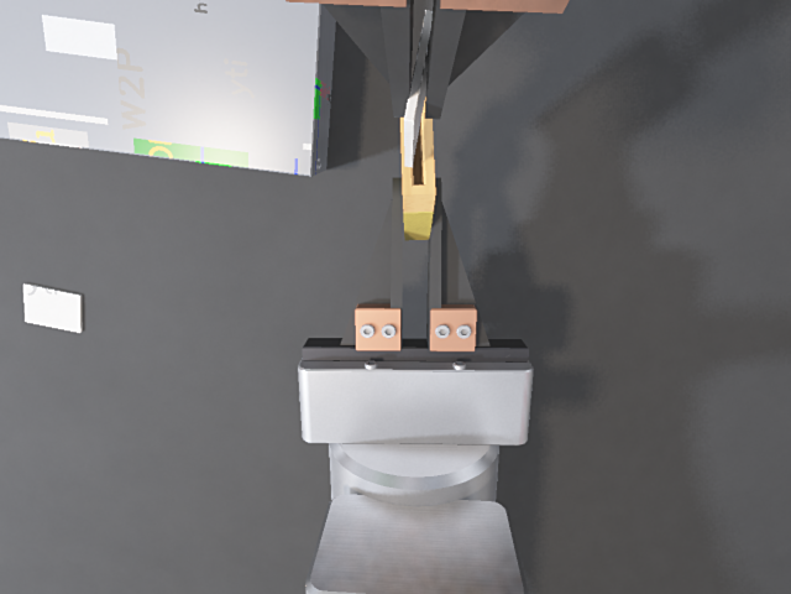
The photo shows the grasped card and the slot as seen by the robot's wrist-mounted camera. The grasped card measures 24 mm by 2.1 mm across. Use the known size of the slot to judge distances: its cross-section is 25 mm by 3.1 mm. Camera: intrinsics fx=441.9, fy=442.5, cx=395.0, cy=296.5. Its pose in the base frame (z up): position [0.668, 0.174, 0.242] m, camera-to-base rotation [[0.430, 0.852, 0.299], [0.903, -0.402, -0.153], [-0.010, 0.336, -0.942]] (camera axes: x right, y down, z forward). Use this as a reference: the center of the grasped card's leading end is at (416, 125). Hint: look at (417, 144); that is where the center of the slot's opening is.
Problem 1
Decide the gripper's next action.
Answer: Tilt the grasped card's back end 10° to the far side, pivoting on its leading end. Twist it 13° counterclockwise, as seen from its back end. Shift the grasped card 2.4 mm to the near side. Then guide it straight in.
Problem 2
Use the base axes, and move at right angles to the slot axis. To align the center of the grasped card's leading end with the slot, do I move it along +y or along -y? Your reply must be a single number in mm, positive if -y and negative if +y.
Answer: 0.6
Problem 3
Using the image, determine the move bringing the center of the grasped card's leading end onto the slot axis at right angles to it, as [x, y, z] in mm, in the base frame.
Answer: [2.1, -0.6, 1.2]
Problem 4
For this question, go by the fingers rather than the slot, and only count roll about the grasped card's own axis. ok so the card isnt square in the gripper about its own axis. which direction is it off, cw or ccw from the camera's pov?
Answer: cw
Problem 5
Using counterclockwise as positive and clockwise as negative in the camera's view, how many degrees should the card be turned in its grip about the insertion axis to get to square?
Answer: +8°
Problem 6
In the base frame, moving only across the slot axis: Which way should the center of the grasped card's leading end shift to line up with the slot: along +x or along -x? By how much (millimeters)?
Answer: 2.1 mm +x
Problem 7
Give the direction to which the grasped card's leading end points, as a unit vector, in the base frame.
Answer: [0.32, -0.14, -0.94]
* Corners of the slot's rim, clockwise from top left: (410, 106), (420, 106), (423, 183), (413, 184)
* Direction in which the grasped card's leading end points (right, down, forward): [0.02, 0.01, 1.00]
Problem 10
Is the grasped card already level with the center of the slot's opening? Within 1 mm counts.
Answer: No
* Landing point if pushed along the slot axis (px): (416, 136)
